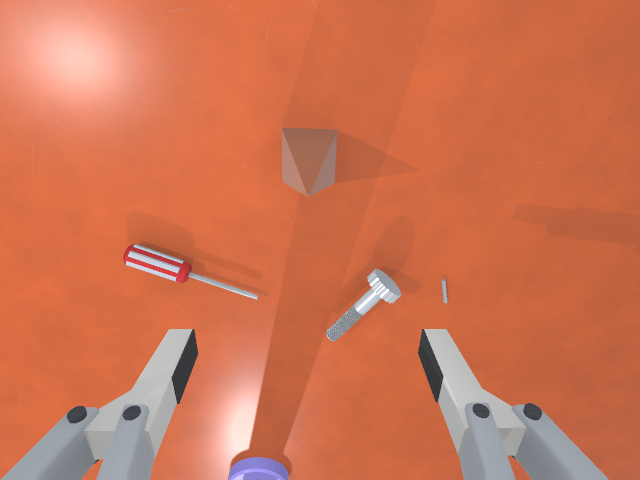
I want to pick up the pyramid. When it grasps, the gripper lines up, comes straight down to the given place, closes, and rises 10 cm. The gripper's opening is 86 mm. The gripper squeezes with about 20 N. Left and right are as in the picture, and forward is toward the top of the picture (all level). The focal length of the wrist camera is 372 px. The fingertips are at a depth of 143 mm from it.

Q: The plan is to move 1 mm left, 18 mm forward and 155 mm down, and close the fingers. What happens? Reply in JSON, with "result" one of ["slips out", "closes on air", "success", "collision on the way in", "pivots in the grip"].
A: {"result": "success"}
